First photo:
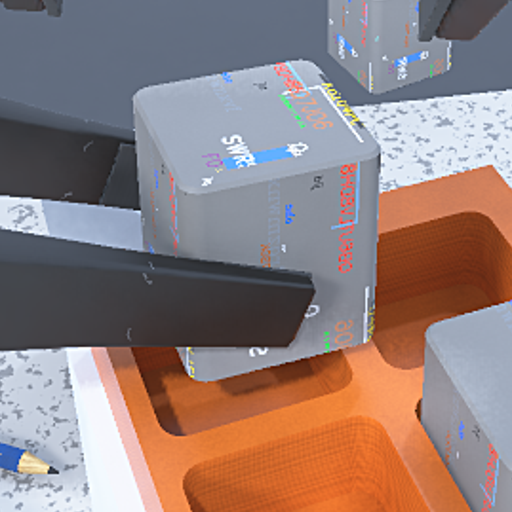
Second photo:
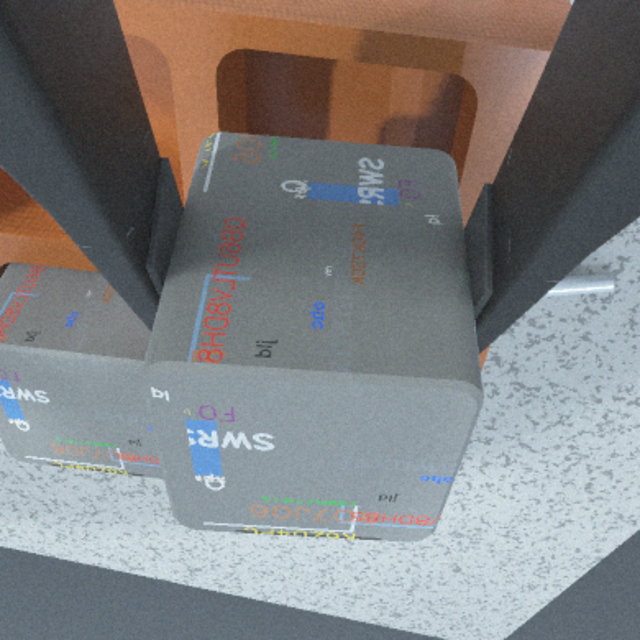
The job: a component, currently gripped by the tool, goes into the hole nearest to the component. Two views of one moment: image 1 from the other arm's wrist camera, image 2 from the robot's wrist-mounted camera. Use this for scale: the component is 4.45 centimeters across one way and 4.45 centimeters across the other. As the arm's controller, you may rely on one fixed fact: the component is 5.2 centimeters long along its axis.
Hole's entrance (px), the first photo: (232, 342)
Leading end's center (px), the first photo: (256, 305)
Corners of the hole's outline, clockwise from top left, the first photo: (113, 304), (290, 257), (360, 384), (165, 442)
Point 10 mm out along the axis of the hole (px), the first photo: (231, 313)
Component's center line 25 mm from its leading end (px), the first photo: (254, 220)
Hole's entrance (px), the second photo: (339, 180)
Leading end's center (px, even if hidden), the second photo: (323, 240)
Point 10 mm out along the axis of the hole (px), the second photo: (334, 209)
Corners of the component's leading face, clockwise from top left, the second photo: (204, 132), (454, 152), (416, 324), (219, 310)
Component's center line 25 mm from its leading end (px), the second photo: (317, 335)
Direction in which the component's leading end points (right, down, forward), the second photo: [0.03, -0.79, 0.62]
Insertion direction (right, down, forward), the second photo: [0.09, -0.75, 0.65]
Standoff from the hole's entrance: 0.0119 m
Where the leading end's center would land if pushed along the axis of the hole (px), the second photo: (330, 204)
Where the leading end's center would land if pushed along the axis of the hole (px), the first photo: (257, 340)

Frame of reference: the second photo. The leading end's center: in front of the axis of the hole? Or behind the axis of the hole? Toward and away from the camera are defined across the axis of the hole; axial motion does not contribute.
Behind

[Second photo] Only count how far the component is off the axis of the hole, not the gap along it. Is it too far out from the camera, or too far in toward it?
Too far out from the camera, 6.0 mm.

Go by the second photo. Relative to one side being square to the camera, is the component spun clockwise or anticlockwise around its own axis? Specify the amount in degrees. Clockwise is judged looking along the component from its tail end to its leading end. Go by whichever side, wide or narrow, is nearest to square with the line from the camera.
0°

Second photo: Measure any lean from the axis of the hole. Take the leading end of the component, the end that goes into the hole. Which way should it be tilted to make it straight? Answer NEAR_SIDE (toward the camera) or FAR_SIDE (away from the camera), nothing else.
FAR_SIDE

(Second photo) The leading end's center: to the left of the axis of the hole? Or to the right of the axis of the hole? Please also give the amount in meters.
Left, 0.0010 m

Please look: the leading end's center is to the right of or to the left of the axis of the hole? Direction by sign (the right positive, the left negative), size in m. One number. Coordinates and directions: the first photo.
0.0061

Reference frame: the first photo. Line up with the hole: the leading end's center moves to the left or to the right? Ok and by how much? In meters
Left, 0.0061 m

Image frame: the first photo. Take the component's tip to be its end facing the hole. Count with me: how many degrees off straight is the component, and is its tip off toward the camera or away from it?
5 degrees, toward the camera.

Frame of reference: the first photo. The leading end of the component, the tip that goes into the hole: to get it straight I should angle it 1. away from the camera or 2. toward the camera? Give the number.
1

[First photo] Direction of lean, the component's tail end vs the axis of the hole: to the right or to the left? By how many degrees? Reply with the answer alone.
Right, 1°
